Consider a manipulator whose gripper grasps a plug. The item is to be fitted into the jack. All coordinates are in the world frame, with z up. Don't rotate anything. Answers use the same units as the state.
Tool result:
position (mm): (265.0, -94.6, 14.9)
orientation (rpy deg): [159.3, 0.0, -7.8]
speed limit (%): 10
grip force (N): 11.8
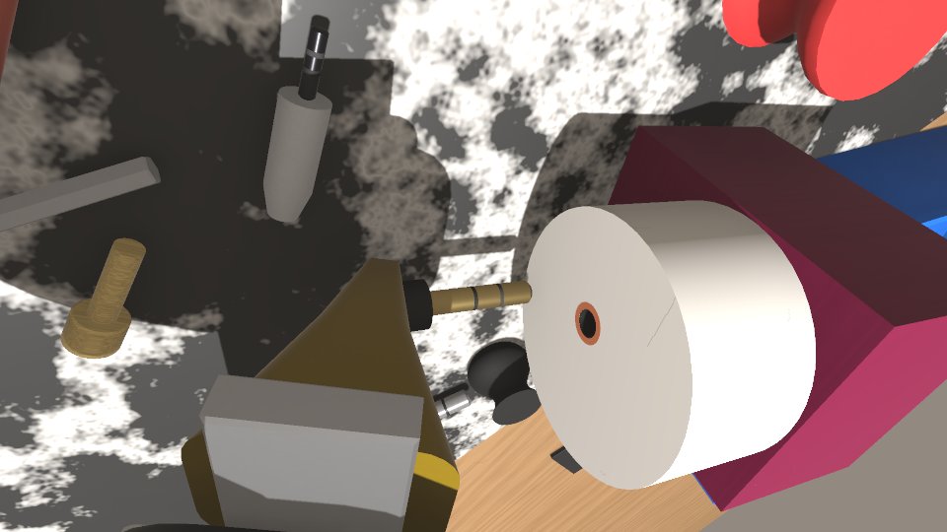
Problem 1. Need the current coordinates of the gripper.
(265.0, -94.6, 14.9)
